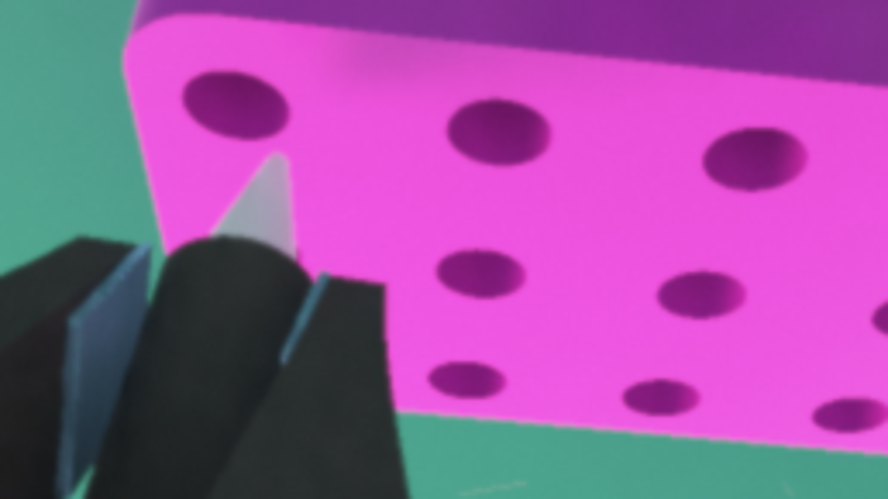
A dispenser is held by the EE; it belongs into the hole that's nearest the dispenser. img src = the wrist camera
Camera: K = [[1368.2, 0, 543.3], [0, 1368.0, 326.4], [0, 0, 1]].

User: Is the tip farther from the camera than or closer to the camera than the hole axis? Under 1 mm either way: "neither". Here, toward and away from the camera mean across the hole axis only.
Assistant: closer
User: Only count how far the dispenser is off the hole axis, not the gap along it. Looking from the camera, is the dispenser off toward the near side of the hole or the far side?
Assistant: Near side
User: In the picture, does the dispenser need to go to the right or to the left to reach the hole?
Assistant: It needs to go to the left.
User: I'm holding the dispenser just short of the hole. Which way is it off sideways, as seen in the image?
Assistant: Right.
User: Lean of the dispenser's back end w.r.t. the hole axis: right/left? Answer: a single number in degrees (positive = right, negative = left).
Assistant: -4
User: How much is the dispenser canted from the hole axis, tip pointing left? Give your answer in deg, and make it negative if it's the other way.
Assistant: -4
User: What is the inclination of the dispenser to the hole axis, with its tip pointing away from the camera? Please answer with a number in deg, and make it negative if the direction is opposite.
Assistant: +10
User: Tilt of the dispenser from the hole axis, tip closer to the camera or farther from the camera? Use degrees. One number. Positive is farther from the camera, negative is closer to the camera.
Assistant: +10
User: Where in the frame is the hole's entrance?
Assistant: [236, 106]
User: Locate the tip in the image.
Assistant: [278, 161]
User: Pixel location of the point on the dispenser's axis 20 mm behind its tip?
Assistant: [238, 301]
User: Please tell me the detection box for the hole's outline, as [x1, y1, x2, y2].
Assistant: [181, 69, 291, 140]
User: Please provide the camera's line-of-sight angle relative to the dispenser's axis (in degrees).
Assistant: 44
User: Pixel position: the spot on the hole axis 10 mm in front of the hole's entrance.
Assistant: [221, 179]
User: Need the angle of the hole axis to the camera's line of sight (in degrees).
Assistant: 52
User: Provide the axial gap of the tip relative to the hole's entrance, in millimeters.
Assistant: 9
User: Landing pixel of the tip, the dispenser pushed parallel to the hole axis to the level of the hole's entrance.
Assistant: [289, 98]
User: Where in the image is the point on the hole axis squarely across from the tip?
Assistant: [223, 169]
